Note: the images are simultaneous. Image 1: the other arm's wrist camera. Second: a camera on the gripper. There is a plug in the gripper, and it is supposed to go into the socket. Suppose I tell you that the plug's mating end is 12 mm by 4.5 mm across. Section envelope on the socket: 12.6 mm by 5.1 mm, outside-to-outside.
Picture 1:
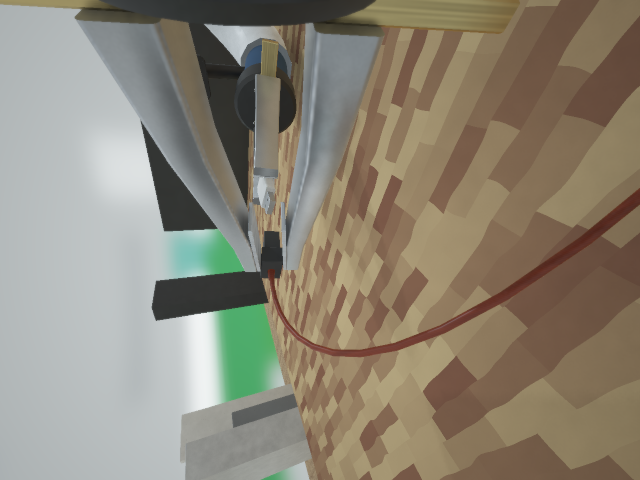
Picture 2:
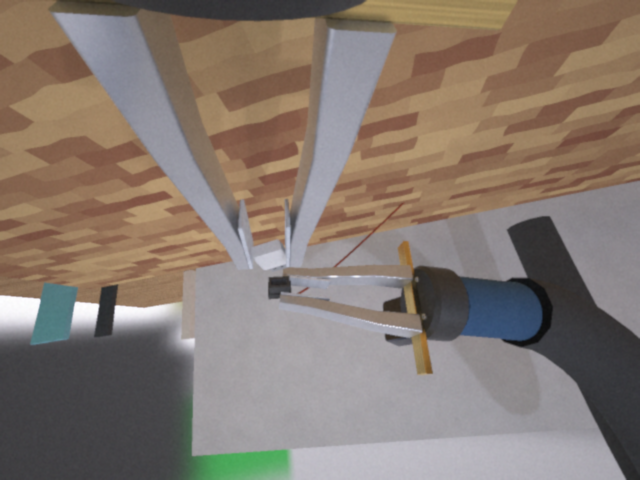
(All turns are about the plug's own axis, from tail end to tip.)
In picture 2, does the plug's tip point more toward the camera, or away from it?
away
